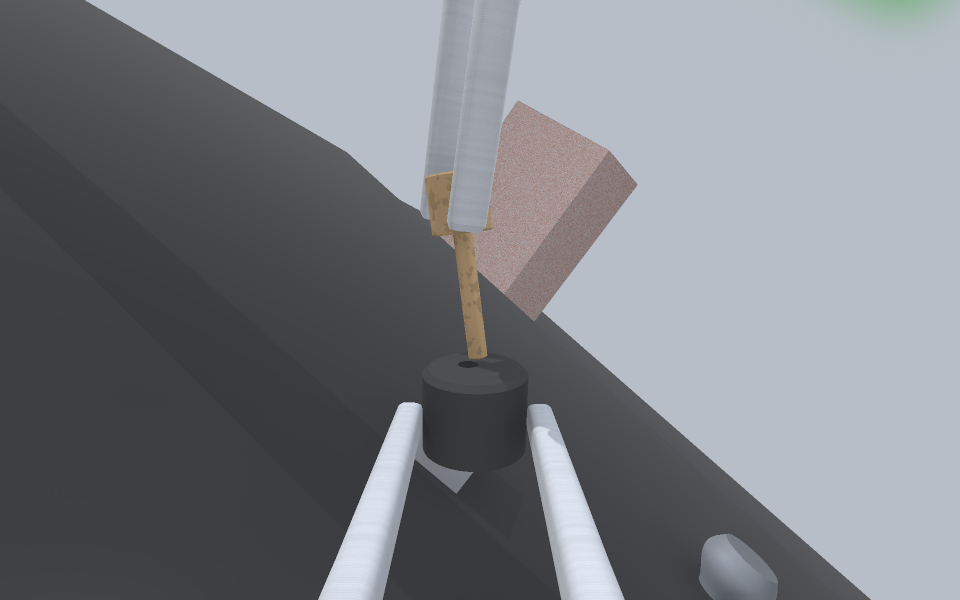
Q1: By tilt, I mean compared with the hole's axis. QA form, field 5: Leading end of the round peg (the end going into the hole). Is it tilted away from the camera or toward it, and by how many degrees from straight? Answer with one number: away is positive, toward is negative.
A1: -4°
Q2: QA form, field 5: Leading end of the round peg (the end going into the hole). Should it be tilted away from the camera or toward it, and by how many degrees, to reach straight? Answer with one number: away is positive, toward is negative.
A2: 4°
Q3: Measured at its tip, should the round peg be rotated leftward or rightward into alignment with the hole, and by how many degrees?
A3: Leftward, 8°
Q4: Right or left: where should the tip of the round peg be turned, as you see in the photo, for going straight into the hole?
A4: left
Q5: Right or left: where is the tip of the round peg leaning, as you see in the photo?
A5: right
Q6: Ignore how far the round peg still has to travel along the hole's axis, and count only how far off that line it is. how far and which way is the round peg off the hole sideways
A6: 3 mm right
